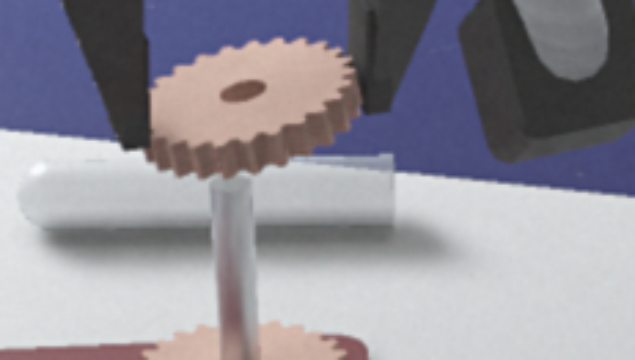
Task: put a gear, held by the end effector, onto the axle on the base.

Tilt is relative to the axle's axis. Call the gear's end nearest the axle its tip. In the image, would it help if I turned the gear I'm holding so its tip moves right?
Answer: No
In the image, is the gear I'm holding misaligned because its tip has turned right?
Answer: Yes
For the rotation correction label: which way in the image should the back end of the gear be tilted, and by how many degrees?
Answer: Right, 10.8°
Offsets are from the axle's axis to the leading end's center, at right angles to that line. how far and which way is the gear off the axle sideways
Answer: 6 mm right
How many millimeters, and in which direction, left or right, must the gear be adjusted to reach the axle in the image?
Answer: 6 mm, left
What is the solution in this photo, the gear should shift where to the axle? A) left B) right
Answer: A
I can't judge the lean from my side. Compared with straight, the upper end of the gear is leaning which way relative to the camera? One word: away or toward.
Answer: toward
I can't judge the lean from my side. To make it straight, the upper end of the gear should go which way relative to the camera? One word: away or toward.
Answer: away
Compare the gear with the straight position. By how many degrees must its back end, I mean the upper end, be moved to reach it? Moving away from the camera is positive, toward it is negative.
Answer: +2.5°
